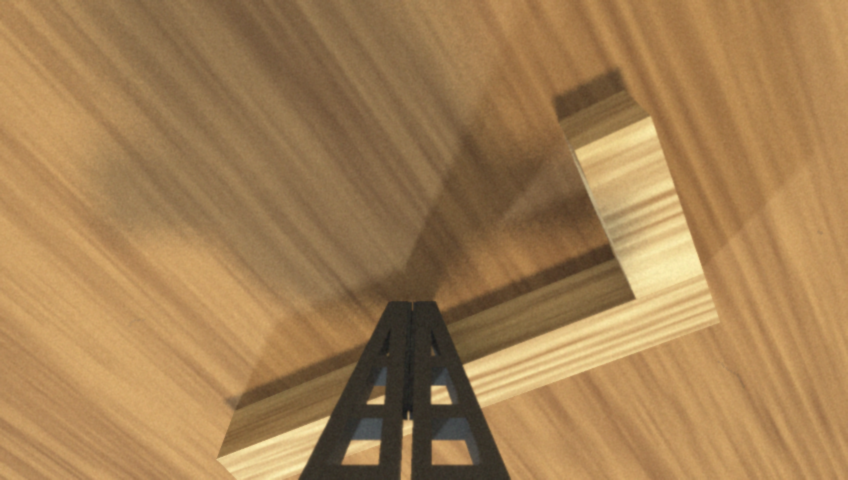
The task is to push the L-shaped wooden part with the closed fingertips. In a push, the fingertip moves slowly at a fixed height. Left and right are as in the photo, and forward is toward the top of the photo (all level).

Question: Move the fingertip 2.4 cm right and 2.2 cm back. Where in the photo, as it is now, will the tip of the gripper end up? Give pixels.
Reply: (507, 376)

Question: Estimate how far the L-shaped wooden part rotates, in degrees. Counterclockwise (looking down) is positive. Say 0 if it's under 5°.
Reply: 18
